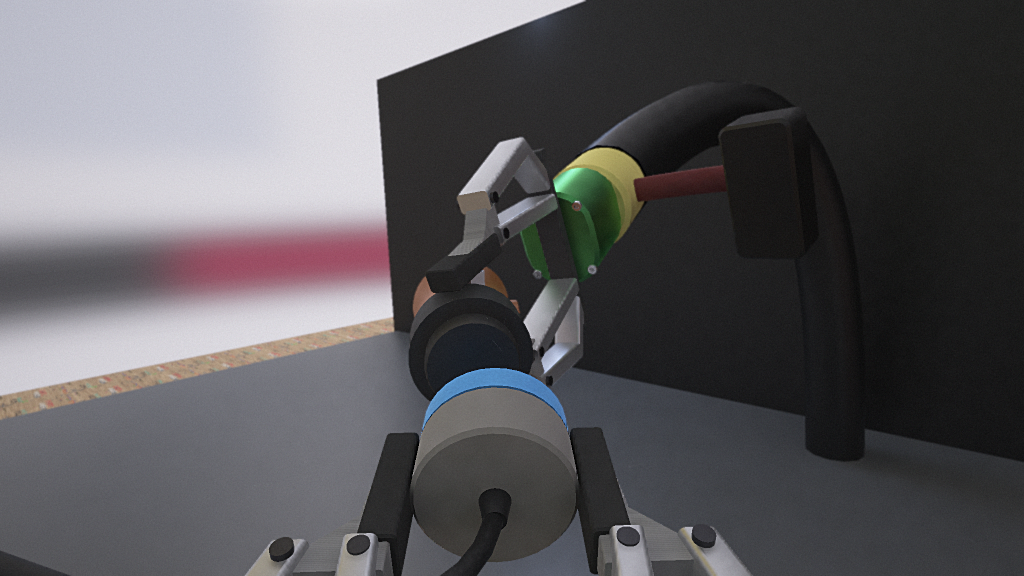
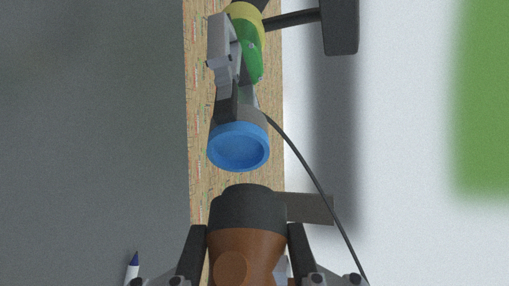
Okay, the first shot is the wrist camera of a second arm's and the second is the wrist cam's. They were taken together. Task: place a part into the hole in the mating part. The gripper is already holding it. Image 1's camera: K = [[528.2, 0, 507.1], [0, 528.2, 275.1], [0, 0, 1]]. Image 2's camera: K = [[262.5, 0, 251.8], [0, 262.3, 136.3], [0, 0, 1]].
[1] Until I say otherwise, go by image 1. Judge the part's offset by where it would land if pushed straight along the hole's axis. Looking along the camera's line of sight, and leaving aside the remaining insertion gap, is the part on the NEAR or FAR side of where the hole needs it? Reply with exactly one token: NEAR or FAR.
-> NEAR

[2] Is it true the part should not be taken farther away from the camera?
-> No

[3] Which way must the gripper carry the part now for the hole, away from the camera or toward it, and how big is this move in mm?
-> Away from the camera, 4.4 mm.

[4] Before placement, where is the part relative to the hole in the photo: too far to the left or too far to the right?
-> It's too far to the left.

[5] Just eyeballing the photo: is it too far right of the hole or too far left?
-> It's too far left.

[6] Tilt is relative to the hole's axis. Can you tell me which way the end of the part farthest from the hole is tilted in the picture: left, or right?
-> Left

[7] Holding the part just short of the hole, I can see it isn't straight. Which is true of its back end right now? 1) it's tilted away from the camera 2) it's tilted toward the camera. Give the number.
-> 1
